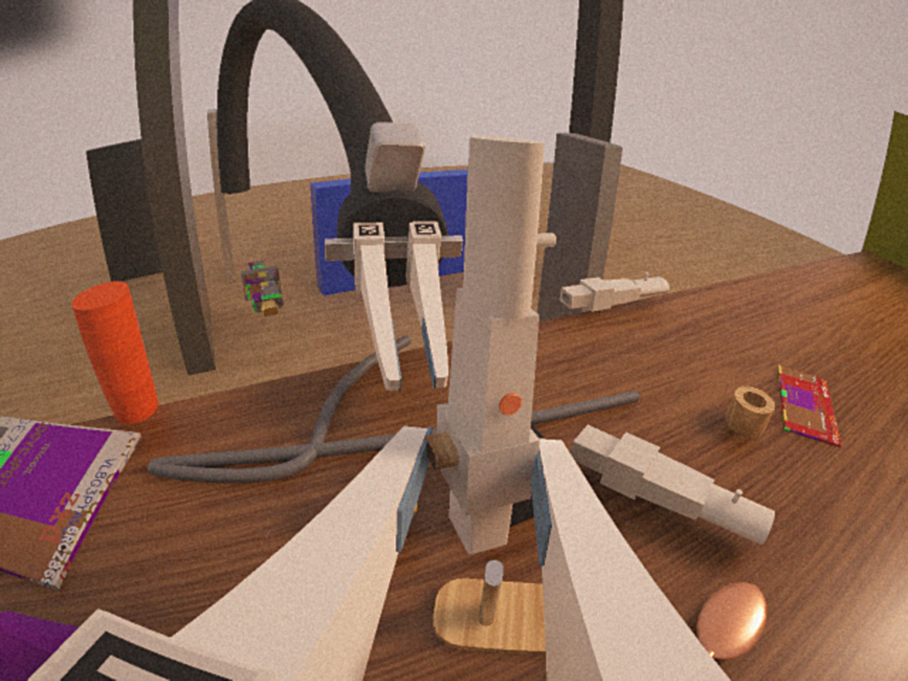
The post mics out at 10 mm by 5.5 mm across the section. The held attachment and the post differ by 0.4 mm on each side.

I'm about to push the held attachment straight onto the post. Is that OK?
Not yet. Swing the held attachment's tail end 5 deg toward the viewer, pivoting on its leading end. Twist it 26 deg clockwise, as seen from its tail end. Shift the held attachment 6.8 mm to the right and 4.7 mm away from the viewer. Then push it straight on.
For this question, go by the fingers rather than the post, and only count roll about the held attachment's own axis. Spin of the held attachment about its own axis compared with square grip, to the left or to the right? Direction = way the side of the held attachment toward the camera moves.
Right
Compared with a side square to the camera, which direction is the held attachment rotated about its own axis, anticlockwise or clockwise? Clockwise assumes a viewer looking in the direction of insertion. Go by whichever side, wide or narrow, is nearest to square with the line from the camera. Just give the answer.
Anticlockwise
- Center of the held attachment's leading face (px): (477, 530)
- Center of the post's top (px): (494, 572)
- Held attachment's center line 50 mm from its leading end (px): (490, 373)
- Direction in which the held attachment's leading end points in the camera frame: [-0.03, 0.90, 0.44]
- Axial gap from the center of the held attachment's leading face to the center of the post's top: 27.4 mm
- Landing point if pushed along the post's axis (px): (471, 581)
